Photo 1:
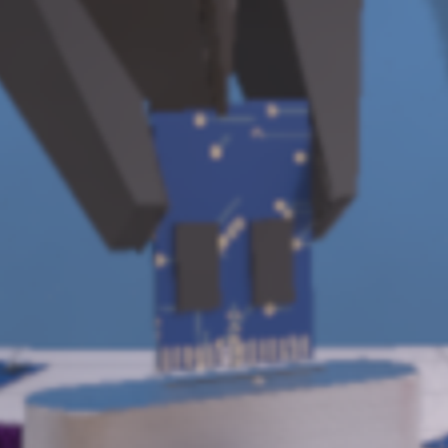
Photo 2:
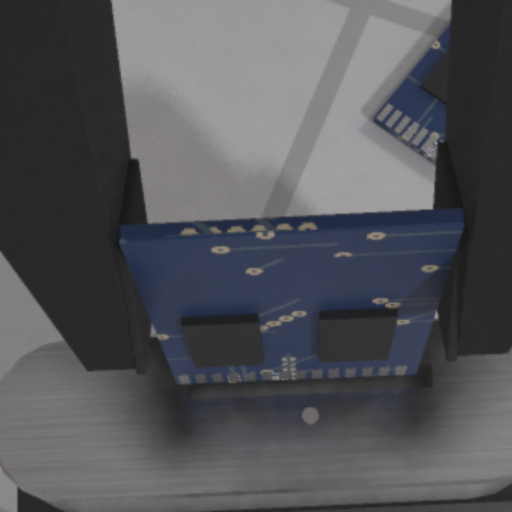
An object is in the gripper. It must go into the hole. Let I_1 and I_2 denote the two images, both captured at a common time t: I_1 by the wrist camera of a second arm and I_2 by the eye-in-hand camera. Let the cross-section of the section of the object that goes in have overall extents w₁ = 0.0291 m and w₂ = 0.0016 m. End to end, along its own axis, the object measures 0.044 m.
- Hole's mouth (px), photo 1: [247, 377]
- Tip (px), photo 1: [237, 365]
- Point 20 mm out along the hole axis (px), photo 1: [247, 259]
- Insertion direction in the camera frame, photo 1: [0.00, 1.00, 0.06]
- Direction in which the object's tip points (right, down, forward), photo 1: [0.03, 1.00, 0.01]
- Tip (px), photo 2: [295, 373]
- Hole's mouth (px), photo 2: [308, 381]
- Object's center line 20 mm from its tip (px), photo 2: [293, 319]
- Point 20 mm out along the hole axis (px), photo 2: [308, 340]
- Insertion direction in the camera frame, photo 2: [0.07, 0.19, 0.98]
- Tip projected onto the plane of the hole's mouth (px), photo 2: [295, 377]
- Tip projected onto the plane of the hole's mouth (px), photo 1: [237, 377]
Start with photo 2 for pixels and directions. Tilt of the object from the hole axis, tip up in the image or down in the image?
Down
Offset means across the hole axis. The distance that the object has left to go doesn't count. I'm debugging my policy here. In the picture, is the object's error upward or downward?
Upward
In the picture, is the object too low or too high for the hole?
It's too high in the picture.
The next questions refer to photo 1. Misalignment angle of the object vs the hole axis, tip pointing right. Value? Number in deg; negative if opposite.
1.5
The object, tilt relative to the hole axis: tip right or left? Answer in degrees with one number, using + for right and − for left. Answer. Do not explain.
1.5
